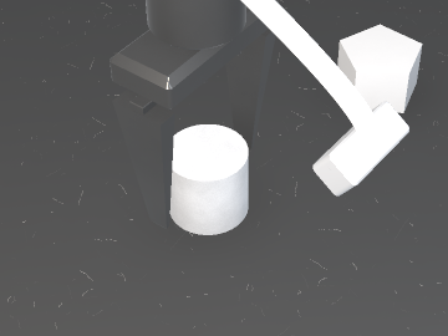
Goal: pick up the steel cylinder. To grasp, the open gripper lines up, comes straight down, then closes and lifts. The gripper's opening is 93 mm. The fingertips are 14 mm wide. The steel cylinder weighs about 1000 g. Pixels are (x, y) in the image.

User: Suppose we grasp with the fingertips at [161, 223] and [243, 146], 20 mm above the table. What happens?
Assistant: It's held firmly, and lifts cleanly.
